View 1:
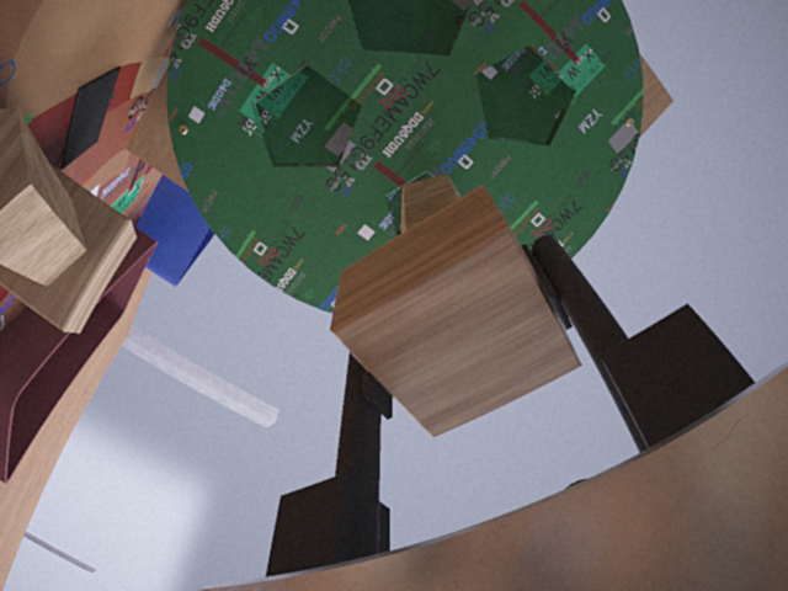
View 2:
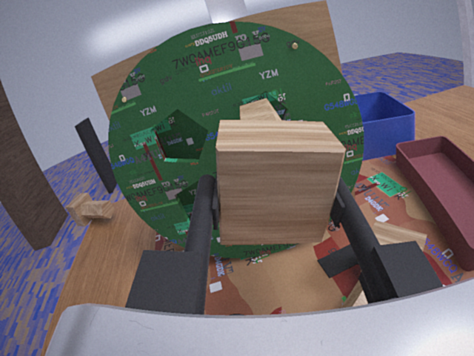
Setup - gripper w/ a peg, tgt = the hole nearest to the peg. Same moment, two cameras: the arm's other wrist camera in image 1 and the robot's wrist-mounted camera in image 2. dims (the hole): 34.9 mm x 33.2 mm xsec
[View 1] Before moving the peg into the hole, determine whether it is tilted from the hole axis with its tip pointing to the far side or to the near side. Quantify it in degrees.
Far side, 1.3 degrees
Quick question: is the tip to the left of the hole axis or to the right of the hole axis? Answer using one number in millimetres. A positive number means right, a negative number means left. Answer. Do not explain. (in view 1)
4.3
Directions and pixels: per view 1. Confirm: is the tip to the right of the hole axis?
Yes
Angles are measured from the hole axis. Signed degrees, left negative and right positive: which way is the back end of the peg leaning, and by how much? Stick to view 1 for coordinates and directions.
-1.9°
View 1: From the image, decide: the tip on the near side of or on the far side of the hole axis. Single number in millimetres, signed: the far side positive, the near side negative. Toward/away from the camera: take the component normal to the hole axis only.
-2.3
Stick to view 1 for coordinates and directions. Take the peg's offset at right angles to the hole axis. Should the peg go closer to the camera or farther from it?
Farther
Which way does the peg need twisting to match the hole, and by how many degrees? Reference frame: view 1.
Counterclockwise, 16.3°
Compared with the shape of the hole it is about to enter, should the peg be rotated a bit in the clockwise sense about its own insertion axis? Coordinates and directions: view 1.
No
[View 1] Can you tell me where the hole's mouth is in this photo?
(423, 209)
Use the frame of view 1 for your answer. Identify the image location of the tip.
(432, 207)
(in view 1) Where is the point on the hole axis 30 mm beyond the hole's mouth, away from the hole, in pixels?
(431, 235)
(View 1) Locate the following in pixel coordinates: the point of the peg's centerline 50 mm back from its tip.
(444, 256)
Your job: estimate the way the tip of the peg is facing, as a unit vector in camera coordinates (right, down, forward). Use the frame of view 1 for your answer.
[0.00, -0.52, 0.85]
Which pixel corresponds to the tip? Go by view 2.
(258, 119)
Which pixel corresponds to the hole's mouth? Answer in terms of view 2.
(264, 115)
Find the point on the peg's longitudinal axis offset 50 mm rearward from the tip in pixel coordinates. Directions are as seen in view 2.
(265, 147)
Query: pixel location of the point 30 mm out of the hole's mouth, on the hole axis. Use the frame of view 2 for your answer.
(267, 128)
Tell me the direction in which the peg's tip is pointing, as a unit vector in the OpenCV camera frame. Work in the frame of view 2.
[0.00, -0.52, 0.85]
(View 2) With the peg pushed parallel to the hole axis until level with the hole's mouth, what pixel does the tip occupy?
(257, 116)
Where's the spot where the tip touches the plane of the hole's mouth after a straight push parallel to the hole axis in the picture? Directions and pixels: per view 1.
(430, 202)
